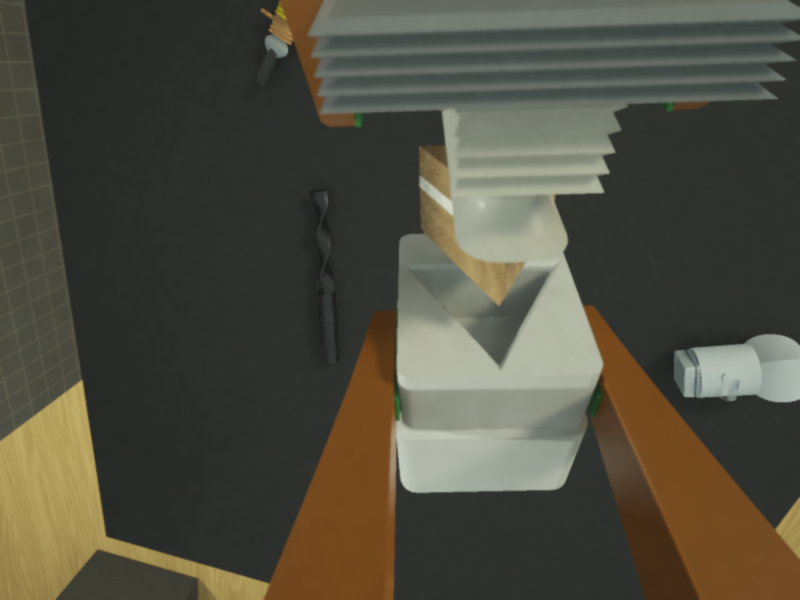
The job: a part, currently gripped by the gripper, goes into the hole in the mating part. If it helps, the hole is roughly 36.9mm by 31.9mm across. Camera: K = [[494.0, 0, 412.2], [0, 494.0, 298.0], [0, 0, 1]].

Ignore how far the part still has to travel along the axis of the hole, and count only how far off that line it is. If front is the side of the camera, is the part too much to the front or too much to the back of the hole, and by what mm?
Too much to the back, 1.6 mm.

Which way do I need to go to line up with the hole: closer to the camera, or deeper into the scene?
Closer to the camera.
